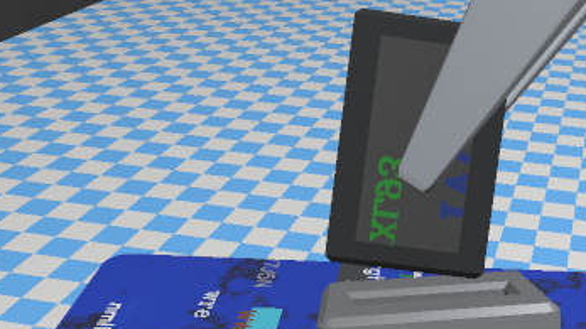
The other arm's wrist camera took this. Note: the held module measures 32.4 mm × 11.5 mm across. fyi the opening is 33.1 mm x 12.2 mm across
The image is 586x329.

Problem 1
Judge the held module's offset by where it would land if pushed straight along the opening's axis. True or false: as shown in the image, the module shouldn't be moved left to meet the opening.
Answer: True
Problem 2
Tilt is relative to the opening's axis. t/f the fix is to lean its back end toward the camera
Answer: true
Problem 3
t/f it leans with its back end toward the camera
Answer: false
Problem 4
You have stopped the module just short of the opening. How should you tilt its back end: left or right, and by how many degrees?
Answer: Left, 10.3°
